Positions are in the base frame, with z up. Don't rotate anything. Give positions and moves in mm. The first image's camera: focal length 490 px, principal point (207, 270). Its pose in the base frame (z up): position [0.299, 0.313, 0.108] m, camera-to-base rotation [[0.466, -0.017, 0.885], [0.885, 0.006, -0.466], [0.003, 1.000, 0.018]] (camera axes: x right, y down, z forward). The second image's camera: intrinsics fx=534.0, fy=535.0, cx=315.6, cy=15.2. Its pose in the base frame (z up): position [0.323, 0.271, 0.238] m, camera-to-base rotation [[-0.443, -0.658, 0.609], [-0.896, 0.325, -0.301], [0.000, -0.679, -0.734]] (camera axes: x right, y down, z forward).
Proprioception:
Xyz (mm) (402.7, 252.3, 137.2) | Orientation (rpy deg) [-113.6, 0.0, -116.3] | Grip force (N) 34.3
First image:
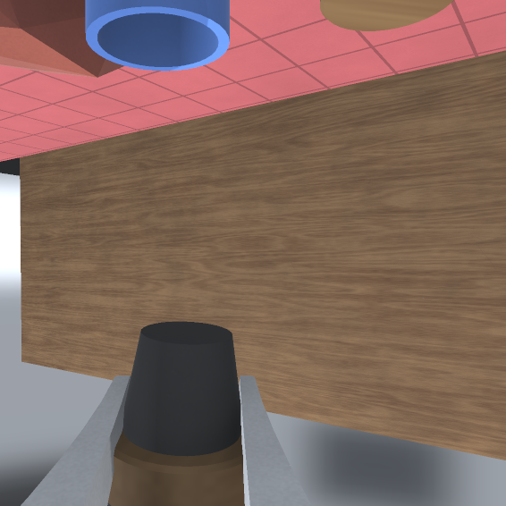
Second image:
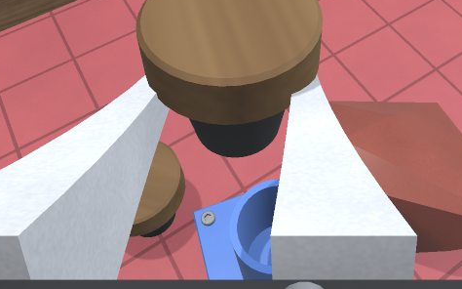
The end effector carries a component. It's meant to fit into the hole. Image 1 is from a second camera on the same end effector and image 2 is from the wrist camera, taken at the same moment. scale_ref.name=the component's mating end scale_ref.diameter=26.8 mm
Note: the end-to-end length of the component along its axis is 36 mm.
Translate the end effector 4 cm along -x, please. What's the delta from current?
(-40.0, 0.0, 0.0)
